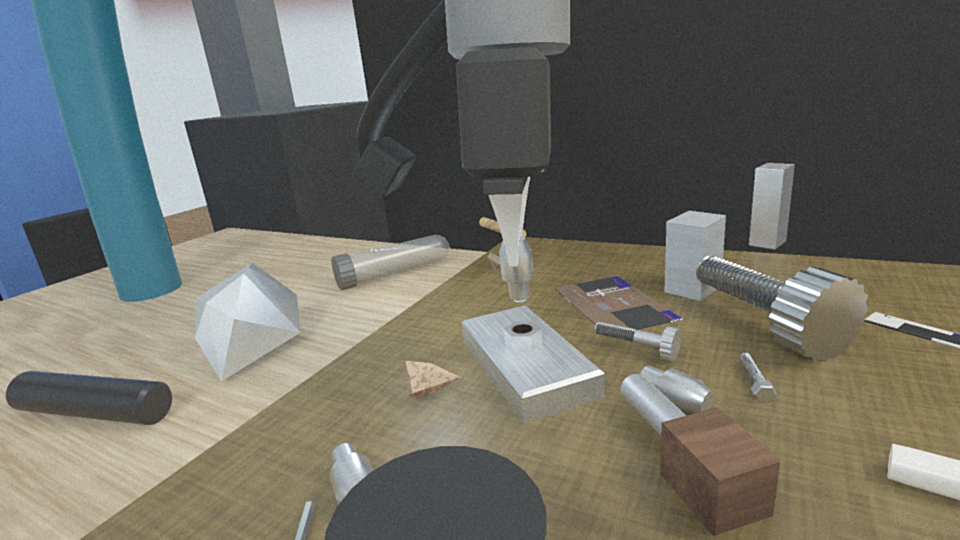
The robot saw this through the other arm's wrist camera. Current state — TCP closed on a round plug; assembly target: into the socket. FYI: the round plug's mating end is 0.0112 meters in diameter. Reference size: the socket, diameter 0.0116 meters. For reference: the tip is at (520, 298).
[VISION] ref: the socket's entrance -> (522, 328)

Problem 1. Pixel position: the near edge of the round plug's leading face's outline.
(520, 302)

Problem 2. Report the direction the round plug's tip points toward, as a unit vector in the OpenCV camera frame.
[0.12, 0.91, 0.39]

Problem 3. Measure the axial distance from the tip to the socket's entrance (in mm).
18.8 mm

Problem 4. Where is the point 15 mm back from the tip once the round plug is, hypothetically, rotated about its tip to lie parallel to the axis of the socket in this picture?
(518, 273)

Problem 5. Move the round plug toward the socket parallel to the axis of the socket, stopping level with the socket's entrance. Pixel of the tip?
(522, 328)

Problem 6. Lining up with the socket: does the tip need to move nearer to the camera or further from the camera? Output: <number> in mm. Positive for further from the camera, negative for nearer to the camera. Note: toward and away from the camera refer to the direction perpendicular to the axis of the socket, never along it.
0.0

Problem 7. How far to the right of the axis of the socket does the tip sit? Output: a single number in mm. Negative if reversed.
0.0

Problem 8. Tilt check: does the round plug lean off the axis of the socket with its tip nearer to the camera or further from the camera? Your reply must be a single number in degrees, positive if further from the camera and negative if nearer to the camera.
+3

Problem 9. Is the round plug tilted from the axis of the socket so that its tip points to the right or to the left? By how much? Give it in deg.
right, 2 degrees
